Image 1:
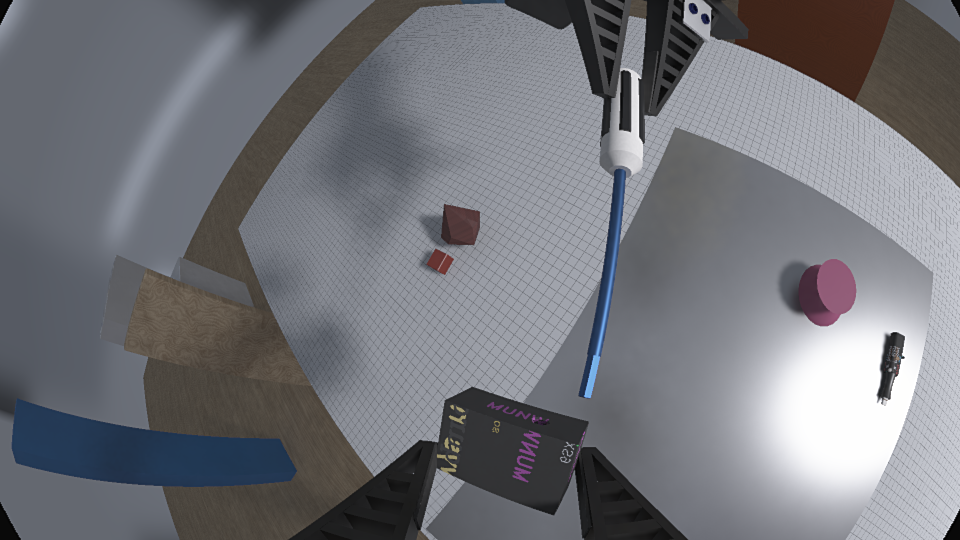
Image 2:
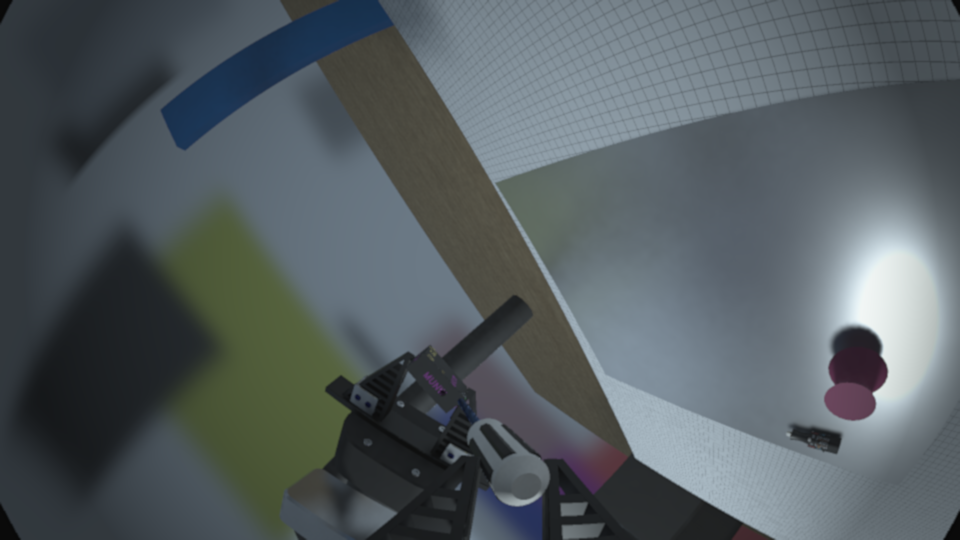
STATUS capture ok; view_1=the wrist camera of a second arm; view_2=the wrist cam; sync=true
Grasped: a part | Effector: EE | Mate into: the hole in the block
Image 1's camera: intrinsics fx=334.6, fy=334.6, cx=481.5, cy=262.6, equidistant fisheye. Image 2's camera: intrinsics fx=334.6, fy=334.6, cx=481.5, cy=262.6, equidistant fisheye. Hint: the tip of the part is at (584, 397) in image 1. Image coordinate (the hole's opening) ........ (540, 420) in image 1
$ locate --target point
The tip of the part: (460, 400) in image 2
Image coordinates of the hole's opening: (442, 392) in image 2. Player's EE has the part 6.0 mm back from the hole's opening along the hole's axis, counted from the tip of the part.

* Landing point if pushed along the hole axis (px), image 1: (578, 420)
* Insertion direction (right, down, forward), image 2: [-0.02, 0.03, 1.00]
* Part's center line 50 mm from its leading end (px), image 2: (479, 427)
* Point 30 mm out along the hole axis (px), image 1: (568, 290)
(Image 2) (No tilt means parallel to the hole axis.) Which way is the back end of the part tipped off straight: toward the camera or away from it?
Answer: The back end is tipped toward the camera.
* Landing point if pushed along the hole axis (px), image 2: (461, 396)
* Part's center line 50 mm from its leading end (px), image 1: (617, 202)
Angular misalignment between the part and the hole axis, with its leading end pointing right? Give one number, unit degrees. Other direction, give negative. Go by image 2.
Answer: -8
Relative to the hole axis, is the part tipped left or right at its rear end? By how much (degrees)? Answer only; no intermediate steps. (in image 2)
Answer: Right, 8°
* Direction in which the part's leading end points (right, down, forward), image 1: [-0.25, 0.94, -0.25]
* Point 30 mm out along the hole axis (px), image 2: (435, 416)
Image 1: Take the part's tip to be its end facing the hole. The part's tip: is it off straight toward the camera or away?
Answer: Toward, by 15°.
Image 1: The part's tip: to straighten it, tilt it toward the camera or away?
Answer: Away, by 15°.
